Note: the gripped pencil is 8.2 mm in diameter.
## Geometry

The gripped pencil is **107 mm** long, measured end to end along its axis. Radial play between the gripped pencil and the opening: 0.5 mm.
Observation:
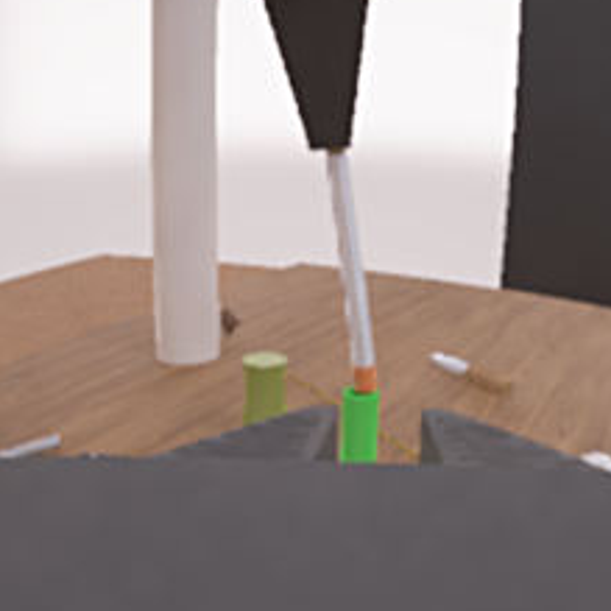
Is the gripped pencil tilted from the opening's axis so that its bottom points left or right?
right
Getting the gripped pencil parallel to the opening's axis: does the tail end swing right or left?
right
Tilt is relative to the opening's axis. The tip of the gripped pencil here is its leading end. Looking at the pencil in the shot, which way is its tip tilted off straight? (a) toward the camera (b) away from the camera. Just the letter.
b
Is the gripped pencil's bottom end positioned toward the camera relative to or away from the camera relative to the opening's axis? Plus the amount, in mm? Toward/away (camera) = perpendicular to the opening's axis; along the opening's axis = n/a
Hard to tell from this view: somewhere between 10.0 mm toward and 3.0 mm away. I'd look again from closer, or from another side.
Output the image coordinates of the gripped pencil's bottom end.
[367, 390]
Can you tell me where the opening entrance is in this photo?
[361, 391]
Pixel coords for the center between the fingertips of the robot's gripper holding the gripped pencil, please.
[330, 149]
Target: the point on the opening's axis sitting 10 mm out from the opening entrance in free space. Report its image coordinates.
[362, 366]
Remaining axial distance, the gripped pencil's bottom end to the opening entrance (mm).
0.7 mm
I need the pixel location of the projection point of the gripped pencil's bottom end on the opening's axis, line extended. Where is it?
[361, 390]
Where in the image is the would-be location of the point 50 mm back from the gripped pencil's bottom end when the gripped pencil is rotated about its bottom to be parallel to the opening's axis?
[373, 257]
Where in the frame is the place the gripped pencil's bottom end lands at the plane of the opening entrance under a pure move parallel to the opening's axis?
[367, 391]
